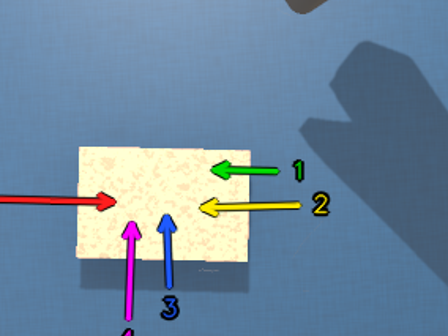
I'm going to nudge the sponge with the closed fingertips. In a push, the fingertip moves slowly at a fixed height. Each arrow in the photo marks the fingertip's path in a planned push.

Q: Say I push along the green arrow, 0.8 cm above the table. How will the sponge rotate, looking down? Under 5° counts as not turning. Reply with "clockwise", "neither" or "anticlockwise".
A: anticlockwise
